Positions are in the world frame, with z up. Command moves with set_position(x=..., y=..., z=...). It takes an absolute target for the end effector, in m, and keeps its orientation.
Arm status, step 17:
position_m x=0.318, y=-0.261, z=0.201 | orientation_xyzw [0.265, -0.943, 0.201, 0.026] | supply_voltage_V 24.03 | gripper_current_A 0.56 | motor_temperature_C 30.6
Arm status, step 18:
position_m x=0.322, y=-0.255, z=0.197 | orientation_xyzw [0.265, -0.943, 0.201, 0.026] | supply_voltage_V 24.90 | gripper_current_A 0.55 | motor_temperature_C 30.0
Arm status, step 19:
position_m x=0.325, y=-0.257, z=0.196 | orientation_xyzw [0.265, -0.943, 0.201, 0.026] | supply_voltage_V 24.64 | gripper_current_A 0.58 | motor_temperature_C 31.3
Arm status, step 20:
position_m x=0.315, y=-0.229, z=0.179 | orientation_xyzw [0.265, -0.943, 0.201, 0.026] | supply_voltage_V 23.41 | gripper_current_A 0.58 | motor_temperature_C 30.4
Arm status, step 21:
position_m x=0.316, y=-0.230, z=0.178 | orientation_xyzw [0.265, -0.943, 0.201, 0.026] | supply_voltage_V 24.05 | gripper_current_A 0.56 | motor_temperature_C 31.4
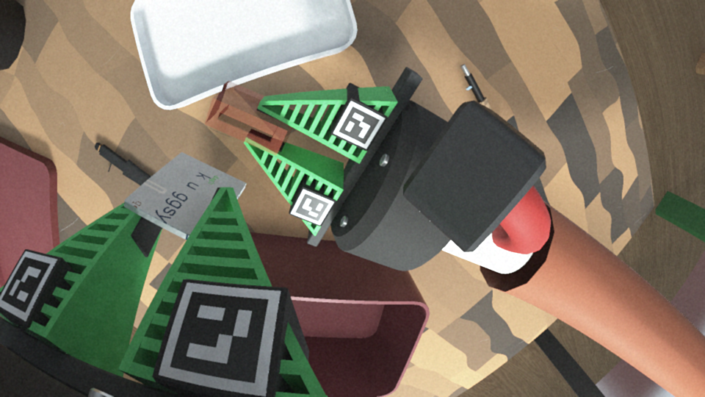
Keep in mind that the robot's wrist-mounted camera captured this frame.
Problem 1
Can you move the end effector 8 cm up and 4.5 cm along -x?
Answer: set_position(x=0.271, y=-0.230, z=0.258)
